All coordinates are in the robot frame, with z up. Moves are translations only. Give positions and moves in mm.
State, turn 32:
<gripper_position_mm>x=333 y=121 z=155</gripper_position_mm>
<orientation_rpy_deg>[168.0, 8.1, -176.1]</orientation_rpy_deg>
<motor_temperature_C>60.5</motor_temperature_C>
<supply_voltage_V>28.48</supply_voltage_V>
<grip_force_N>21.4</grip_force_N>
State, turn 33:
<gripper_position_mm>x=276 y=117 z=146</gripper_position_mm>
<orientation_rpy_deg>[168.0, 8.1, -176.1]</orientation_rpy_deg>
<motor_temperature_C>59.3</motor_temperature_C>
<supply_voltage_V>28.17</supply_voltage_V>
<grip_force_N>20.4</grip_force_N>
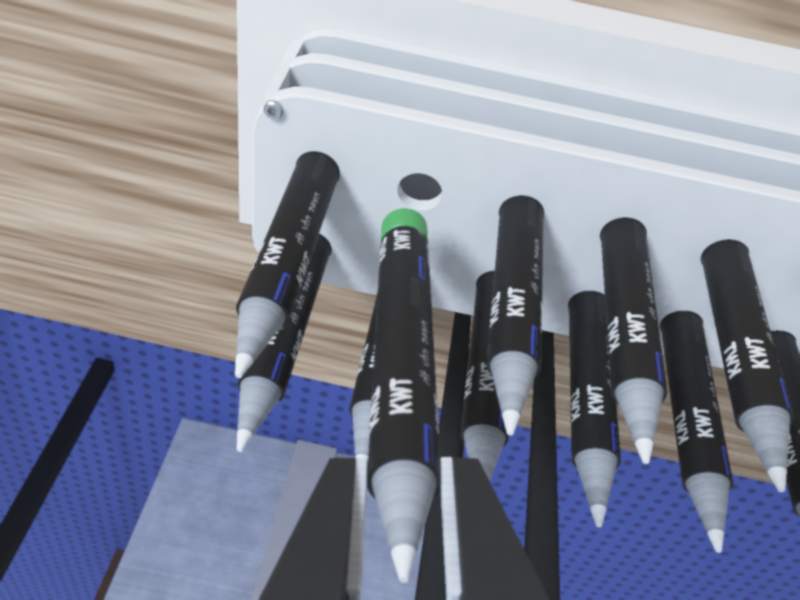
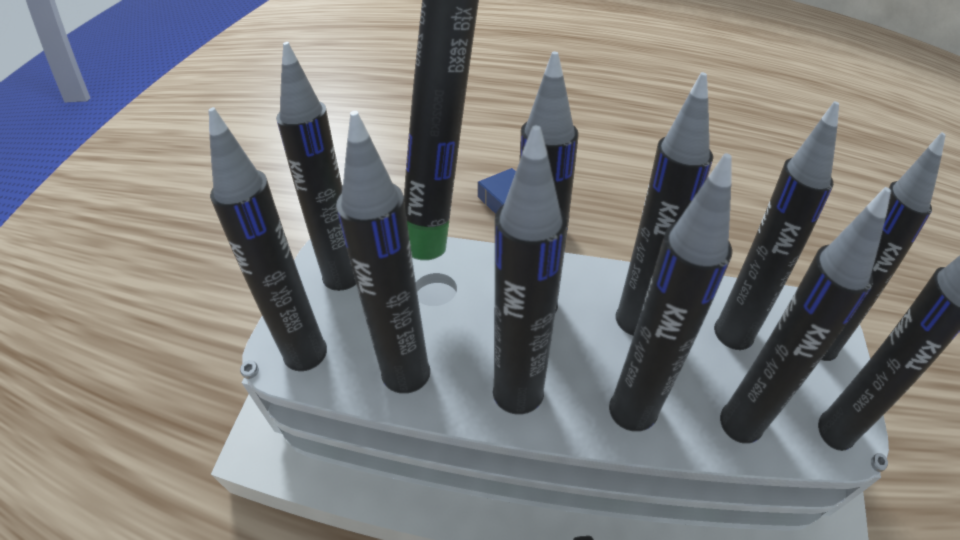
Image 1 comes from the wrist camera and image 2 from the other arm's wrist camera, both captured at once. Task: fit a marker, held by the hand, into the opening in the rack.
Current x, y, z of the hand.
x=276 y=117 z=146
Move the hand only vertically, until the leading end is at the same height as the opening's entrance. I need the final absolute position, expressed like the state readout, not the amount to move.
x=276 y=117 z=131
